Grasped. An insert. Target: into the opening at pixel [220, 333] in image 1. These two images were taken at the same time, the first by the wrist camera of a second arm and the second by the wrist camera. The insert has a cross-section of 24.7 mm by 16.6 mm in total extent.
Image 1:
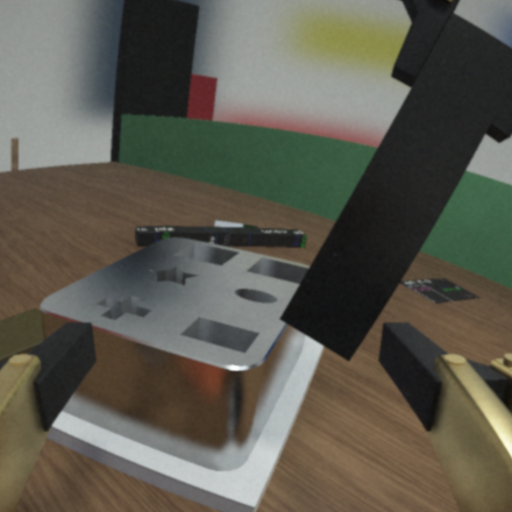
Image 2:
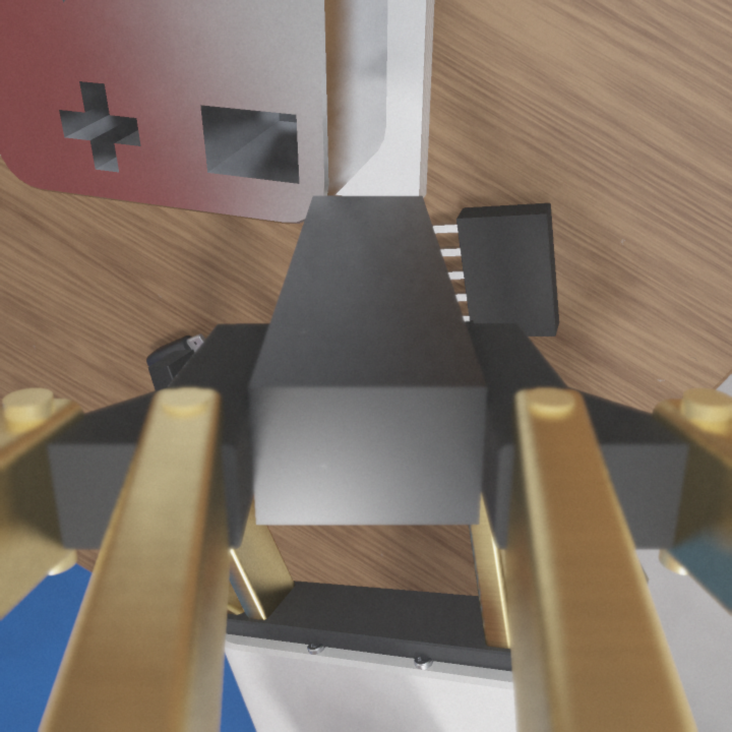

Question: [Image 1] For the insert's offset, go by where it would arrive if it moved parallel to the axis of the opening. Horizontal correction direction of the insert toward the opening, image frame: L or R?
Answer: L
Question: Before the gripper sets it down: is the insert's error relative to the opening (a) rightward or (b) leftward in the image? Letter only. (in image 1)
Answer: a
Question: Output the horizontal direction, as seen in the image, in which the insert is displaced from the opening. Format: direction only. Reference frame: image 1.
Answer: right
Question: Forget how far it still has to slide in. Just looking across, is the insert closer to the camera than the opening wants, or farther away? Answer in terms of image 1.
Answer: closer
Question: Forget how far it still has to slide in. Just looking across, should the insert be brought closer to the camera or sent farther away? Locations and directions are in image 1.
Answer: farther away
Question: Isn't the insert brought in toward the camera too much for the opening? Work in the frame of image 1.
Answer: Yes
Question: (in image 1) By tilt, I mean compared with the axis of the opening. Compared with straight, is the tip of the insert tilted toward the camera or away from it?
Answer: The tip is tilted 8° toward the camera.
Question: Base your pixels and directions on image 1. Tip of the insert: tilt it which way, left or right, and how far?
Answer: 20° to the right
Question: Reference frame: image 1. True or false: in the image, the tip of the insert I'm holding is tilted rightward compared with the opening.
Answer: False
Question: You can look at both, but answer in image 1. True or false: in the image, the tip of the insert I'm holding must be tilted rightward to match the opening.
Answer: True
